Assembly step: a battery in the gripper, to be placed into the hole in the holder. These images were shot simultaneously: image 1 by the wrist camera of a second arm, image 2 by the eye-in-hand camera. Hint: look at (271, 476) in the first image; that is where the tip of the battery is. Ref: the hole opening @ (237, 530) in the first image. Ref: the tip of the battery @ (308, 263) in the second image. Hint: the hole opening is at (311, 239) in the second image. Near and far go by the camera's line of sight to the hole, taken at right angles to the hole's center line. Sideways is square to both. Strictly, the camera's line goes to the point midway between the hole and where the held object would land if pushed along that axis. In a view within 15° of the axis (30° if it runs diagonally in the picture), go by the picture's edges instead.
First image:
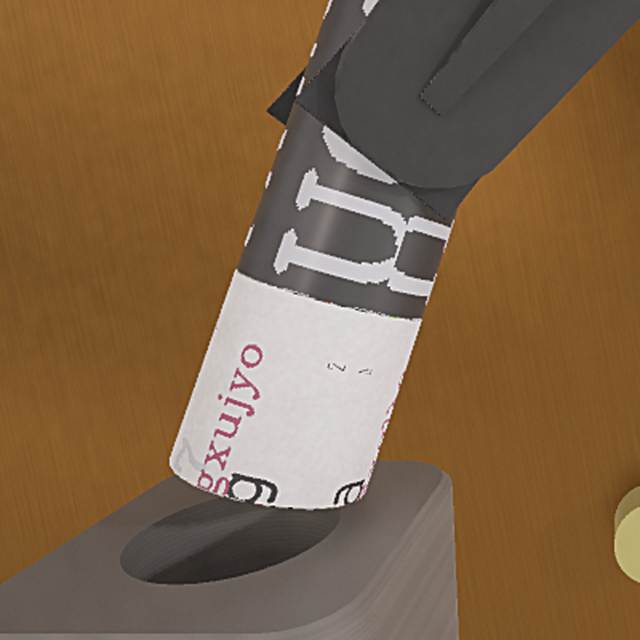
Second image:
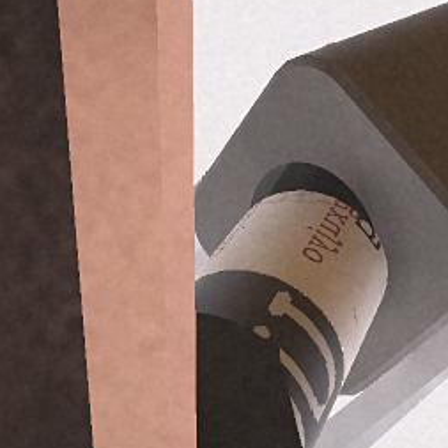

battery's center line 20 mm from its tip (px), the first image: (327, 312)
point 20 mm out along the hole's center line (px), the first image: (223, 361)
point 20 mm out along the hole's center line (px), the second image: (212, 295)
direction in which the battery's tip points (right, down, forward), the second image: [0.36, -0.47, 0.81]
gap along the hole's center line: 5.6 mm
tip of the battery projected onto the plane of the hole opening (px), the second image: (333, 248)
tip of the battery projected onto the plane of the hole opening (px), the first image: (275, 521)

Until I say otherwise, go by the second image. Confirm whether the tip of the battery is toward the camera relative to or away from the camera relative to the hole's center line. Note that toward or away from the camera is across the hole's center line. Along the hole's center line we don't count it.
toward

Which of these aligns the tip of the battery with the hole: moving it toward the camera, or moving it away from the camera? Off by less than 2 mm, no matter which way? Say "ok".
away

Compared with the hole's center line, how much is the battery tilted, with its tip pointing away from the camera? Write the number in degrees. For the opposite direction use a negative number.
16

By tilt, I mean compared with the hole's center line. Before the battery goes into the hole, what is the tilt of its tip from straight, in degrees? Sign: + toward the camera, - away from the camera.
-16°

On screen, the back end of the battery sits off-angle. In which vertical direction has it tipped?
Down

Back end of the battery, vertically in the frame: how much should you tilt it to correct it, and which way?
14°, up

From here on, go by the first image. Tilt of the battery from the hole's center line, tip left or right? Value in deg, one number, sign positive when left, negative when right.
21

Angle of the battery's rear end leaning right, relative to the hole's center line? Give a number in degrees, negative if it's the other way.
21
